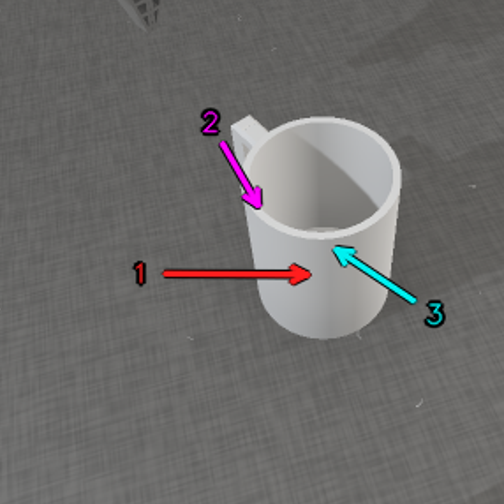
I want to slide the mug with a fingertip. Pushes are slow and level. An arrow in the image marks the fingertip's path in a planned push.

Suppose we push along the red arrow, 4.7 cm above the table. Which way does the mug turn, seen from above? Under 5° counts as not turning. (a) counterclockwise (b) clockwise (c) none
a
